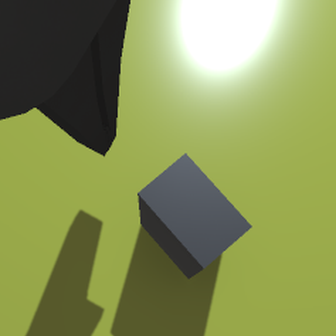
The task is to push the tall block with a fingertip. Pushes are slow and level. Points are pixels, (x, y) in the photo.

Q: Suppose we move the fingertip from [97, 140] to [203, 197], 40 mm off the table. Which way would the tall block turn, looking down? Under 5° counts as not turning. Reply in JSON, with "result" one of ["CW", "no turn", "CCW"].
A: {"result": "CW"}
